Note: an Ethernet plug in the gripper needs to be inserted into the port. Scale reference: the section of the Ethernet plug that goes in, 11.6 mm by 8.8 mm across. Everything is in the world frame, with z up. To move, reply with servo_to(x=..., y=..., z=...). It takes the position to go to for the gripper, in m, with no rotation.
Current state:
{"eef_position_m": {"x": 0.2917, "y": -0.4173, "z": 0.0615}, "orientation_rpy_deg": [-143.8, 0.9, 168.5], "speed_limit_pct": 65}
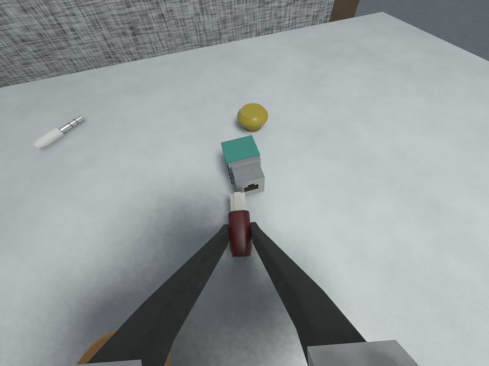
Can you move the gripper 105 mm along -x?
servo_to(x=0.1867, y=-0.4173, z=0.0615)
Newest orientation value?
[-143.8, 0.9, 168.5]
